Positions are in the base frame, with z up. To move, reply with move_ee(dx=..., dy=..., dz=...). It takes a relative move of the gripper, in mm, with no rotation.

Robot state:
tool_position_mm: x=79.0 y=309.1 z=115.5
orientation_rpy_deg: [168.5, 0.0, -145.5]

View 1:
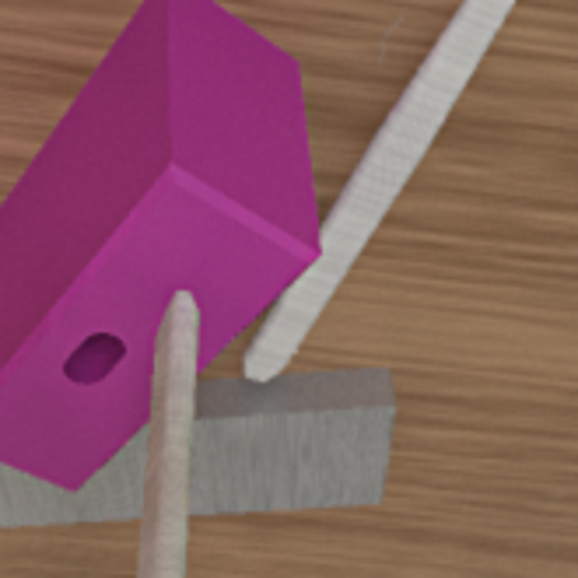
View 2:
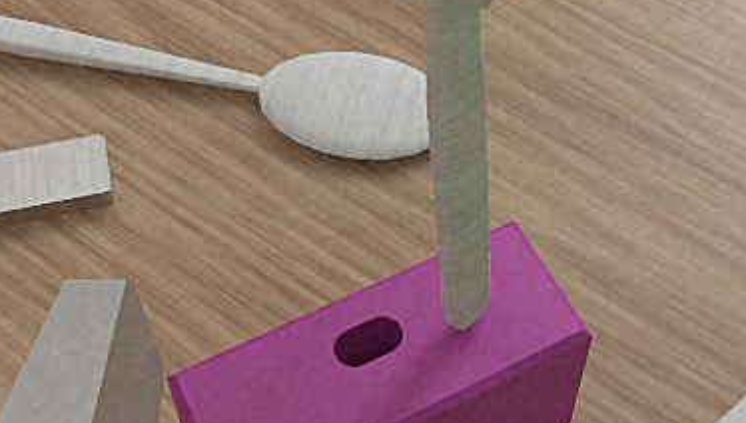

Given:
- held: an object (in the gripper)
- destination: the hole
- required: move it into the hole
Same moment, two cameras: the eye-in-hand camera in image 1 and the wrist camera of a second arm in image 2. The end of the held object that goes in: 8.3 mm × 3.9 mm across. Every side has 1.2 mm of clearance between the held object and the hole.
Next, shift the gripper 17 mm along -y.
move_ee(dx=0.0, dy=-17.0, dz=0.0)
